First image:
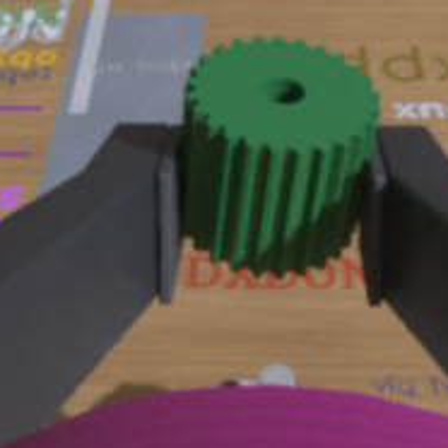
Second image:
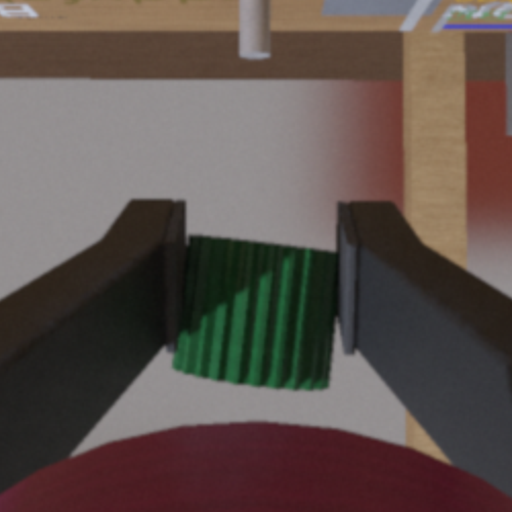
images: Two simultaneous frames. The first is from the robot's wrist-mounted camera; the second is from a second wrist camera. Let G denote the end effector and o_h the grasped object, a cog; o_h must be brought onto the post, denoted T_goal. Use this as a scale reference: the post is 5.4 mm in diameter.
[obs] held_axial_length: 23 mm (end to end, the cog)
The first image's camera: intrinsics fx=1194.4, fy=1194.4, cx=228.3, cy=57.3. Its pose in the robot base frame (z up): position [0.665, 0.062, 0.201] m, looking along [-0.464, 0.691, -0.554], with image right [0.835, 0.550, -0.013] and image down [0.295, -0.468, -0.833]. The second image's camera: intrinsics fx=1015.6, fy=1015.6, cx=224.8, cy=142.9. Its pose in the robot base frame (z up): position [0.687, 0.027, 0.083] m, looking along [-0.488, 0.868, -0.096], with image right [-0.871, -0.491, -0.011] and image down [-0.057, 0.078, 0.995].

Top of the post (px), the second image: x=254, y=55

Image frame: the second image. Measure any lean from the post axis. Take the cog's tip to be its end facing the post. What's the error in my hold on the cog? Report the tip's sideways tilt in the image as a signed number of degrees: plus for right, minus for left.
6°

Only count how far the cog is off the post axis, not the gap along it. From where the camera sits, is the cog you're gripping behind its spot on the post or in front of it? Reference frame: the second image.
Behind

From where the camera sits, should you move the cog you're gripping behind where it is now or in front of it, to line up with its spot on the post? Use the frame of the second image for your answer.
In front
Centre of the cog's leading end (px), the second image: x=265, y=243
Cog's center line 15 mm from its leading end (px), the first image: x=276, y=134
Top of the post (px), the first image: x=277, y=377
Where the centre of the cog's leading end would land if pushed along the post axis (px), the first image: x=264, y=364
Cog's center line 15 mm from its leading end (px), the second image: x=255, y=331
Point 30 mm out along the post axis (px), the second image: x=253, y=229
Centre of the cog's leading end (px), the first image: x=264, y=213

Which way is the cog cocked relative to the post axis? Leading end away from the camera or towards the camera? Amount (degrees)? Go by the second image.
1° away
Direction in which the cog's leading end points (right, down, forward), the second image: [0.12, -0.99, 0.11]
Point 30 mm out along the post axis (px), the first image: x=279, y=238
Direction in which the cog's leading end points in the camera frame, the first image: [-0.10, 0.82, 0.57]
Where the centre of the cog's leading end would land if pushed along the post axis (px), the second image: x=267, y=58
